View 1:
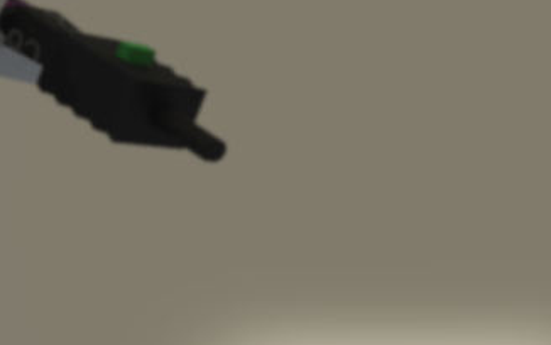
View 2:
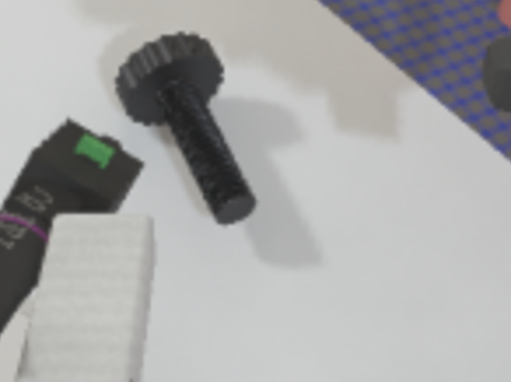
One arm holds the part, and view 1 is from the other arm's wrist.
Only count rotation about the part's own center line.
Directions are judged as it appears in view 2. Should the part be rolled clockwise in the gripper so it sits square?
no
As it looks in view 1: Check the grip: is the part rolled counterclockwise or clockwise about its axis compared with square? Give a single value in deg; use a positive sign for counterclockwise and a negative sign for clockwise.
+30
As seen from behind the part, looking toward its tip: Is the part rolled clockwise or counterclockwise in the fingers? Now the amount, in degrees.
clockwise, 30°
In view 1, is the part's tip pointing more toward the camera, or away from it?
toward
